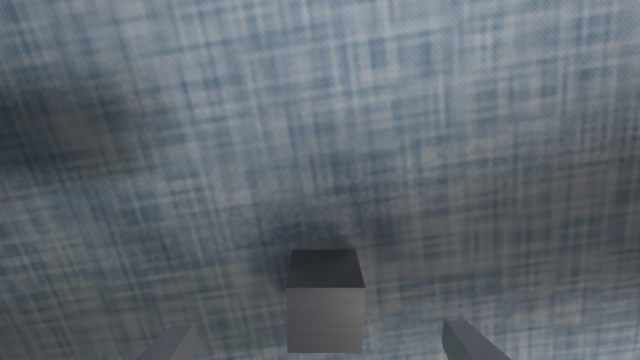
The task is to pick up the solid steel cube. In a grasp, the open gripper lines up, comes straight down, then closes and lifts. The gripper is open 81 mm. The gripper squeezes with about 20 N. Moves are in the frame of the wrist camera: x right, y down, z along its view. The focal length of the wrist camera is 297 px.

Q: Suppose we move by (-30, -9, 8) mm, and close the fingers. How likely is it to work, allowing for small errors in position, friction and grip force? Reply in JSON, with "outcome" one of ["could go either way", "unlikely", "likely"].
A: {"outcome": "unlikely"}

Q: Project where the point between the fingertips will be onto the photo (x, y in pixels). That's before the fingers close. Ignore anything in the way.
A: (235, 295)
